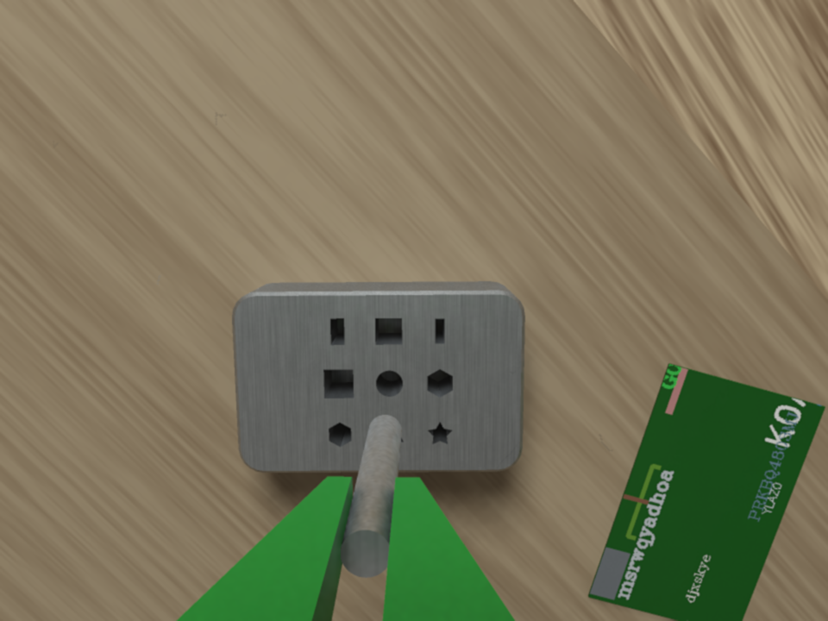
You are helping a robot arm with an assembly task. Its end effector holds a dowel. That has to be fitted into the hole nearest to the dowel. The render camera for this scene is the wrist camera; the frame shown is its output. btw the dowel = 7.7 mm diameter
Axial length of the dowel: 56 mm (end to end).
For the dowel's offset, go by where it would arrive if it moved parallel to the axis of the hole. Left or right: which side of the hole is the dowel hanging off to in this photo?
right
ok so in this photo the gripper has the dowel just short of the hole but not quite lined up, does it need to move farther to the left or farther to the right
farther to the left
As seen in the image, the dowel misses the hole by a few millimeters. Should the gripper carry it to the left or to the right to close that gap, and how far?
To the left, 0.7 mm
